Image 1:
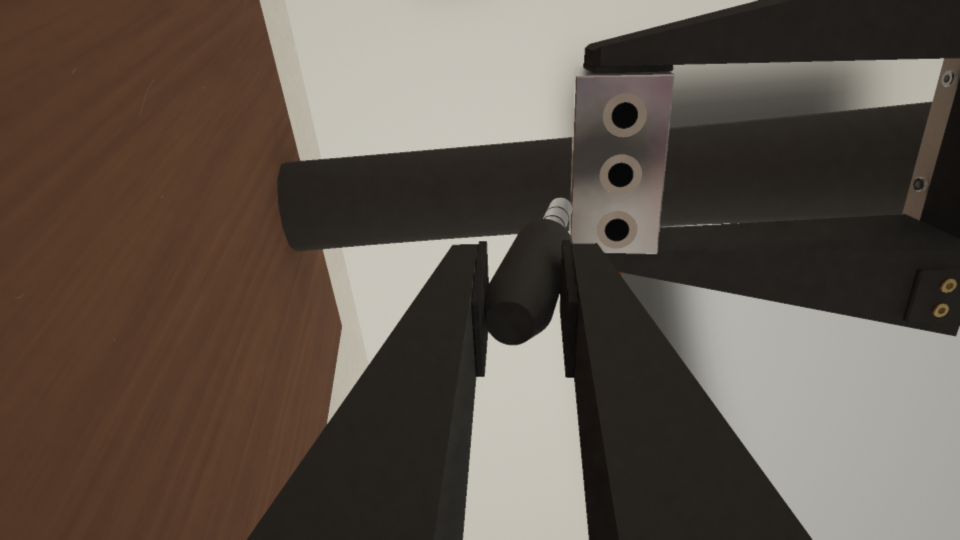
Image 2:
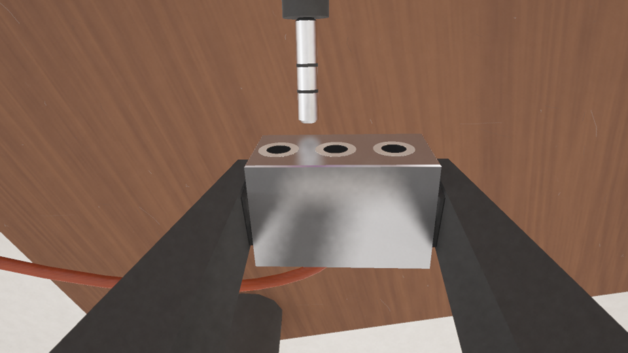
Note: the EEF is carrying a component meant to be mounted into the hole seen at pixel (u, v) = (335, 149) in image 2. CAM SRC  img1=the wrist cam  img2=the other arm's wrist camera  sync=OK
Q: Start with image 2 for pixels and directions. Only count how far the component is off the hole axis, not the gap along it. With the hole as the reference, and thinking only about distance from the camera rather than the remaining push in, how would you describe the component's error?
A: Further from the camera than the target
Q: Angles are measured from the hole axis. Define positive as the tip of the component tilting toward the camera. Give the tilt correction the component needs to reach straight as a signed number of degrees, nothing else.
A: -7
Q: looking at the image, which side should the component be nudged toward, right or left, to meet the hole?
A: right
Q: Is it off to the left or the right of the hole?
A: left
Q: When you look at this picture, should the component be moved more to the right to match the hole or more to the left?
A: right
